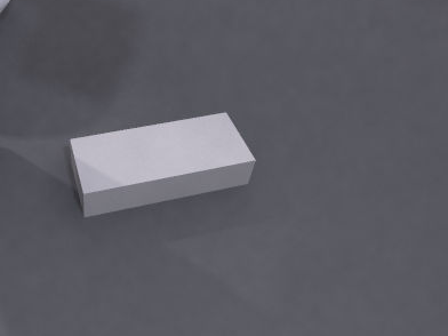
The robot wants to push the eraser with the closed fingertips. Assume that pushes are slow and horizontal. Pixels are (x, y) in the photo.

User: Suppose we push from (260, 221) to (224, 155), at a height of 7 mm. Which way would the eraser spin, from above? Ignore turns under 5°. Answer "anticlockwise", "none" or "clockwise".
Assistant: anticlockwise
